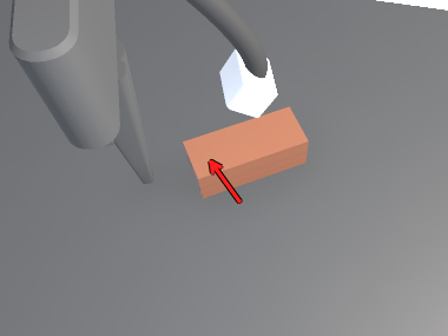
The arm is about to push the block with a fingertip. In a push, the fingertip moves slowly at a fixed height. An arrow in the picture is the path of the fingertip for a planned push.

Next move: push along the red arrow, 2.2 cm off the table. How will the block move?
It slides, and turns clockwise by about 20° (seen from above).

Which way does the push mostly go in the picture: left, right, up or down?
up
